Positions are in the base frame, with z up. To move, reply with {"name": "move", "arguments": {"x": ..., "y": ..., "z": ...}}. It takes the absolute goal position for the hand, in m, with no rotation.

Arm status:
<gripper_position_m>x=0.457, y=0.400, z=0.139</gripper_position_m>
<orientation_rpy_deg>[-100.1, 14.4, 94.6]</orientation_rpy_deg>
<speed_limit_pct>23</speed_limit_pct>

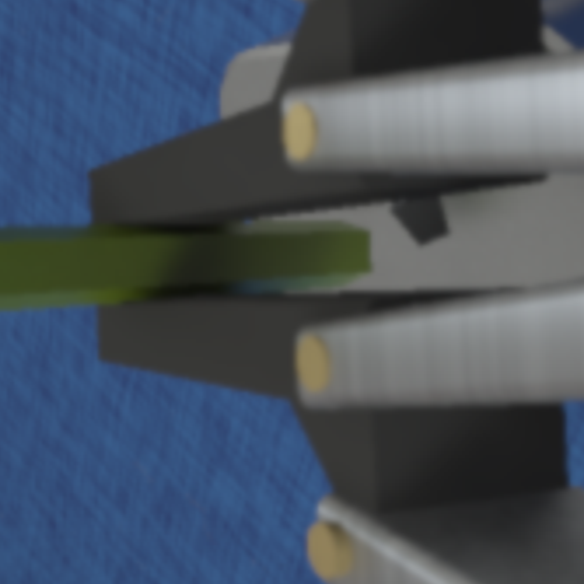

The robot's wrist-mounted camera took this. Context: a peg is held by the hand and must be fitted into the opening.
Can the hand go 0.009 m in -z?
{"name": "move", "arguments": {"x": 0.457, "y": 0.400, "z": 0.130}}
